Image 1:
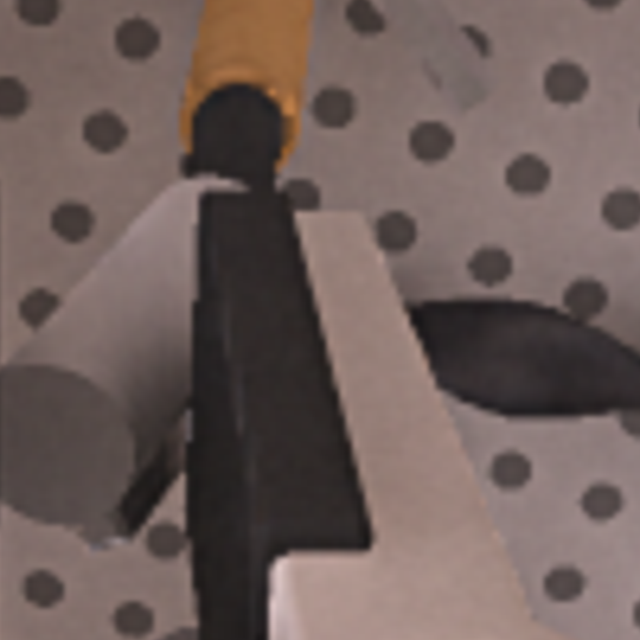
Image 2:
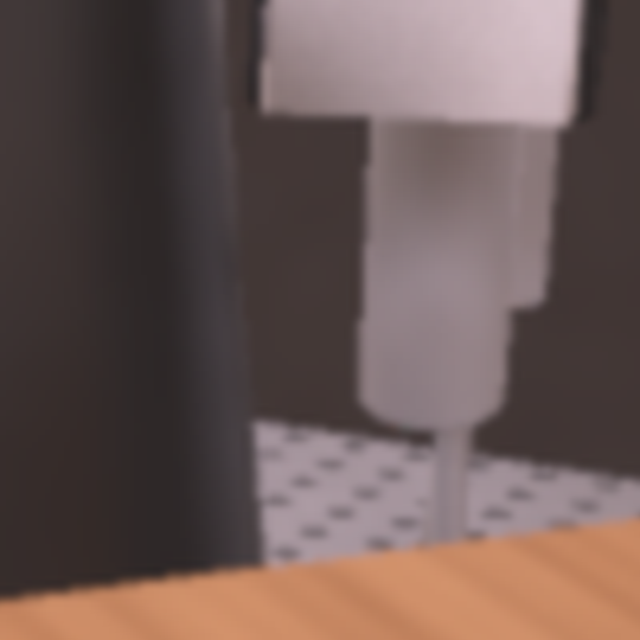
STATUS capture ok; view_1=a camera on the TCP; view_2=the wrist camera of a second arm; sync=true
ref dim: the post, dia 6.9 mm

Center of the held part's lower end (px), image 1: (215, 246)
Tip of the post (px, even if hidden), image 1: (216, 262)
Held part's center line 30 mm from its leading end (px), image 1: (61, 433)
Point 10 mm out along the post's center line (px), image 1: (205, 324)
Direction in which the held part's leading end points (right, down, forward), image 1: [0.39, -0.30, 0.87]
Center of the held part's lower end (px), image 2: (431, 397)
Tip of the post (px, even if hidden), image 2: (454, 414)
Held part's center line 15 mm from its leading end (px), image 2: (442, 196)
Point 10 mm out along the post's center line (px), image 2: (465, 271)
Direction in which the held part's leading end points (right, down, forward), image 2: [0.07, 0.79, 0.61]
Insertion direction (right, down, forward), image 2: [0.01, 0.90, 0.43]
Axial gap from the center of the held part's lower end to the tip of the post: 1.1 mm
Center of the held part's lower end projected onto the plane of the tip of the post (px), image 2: (429, 413)
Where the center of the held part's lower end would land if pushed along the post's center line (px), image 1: (216, 239)
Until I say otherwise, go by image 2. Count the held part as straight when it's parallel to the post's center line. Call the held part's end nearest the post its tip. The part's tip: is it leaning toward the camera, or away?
away
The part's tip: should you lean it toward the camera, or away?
toward
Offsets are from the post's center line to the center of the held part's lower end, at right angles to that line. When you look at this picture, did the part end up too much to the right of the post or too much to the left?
left
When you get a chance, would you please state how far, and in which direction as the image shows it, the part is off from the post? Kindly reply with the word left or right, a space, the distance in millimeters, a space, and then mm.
left 1.6 mm
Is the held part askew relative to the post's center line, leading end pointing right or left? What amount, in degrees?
Right, 1 degree
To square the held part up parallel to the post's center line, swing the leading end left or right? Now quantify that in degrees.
Left, 1 degree
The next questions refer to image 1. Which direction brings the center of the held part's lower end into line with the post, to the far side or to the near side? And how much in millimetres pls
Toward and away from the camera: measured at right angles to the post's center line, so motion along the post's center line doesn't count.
Far side, 1.6 mm
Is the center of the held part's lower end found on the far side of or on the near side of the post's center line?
Near side
